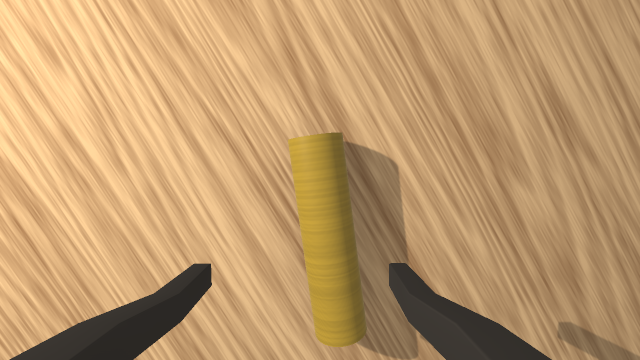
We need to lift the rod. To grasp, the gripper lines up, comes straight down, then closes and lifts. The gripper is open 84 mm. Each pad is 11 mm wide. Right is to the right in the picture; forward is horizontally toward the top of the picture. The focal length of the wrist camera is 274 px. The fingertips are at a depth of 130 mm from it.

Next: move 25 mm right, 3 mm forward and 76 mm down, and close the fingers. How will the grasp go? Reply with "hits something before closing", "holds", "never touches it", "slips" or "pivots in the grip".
holds

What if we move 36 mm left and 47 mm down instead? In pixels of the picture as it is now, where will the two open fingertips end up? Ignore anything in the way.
(185, 243) and (315, 243)

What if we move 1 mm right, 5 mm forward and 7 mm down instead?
(219, 258) and (388, 258)

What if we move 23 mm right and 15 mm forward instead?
(258, 244) and (437, 244)

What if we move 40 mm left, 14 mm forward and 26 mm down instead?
(157, 231) and (306, 231)

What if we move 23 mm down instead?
(228, 256) and (378, 256)

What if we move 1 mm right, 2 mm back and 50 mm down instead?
(243, 245) and (371, 245)

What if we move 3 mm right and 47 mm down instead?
(244, 243) and (374, 243)
